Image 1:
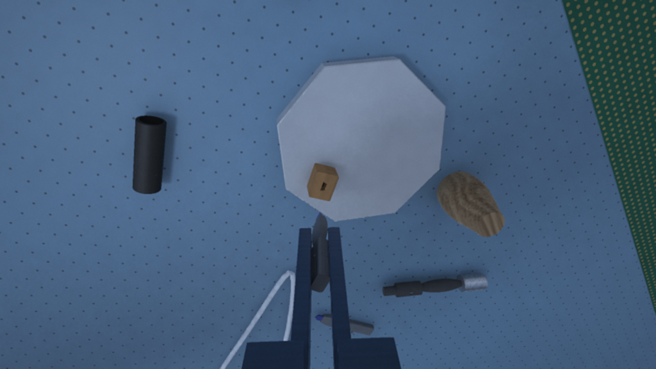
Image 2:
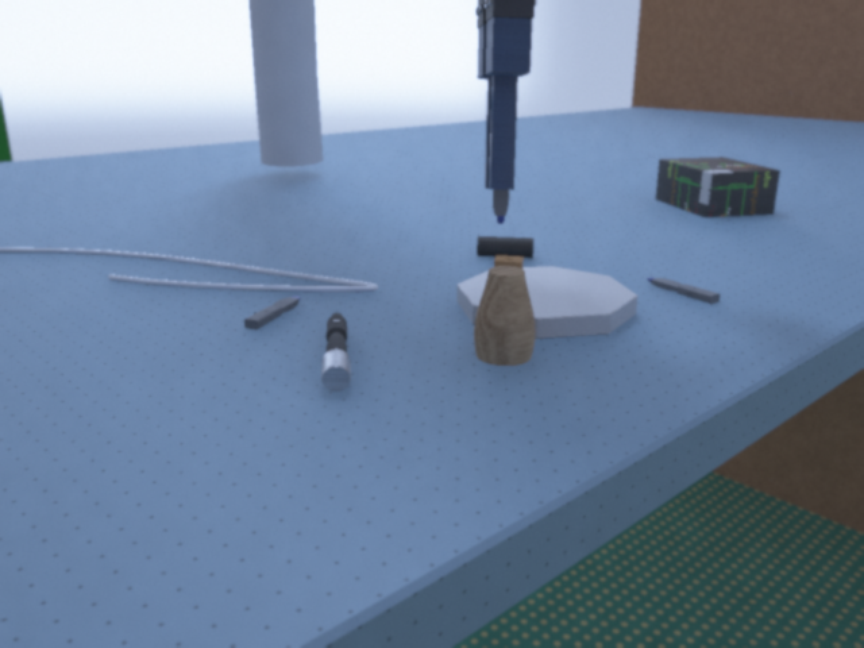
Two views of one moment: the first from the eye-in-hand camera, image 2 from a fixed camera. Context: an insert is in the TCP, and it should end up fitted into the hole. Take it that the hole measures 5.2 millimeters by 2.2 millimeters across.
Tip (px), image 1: [319, 214]
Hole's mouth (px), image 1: [323, 186]
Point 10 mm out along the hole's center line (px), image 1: [326, 196]
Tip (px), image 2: [500, 224]
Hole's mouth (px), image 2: [508, 259]
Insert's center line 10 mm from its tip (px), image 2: [500, 205]
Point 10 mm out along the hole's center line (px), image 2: [509, 241]
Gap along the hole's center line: 18.5 mm
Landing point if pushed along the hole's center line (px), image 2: [499, 257]
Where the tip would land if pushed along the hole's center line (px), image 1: [314, 195]
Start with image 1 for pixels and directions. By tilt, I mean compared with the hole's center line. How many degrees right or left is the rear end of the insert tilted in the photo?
7° left.
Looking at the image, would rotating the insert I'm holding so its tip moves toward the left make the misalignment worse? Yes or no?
No
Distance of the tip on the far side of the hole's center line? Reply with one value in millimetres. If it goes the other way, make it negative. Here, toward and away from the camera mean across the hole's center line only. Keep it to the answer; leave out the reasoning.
3.4
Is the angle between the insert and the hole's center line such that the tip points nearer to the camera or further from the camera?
Further
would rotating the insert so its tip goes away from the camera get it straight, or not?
no
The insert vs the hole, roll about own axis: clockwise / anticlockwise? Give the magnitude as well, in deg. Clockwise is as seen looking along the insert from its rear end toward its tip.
Unclear from this view: probably between 25° clockwise and 6° anticlockwise. A closer look or another angle would help.
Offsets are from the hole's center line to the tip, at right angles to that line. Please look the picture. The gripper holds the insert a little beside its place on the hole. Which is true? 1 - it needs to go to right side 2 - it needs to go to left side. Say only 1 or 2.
1
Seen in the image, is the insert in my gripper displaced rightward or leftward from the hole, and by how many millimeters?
Leftward, 5.7 mm
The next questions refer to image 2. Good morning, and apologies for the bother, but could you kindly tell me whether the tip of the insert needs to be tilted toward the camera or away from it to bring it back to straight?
Away
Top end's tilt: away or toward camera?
away
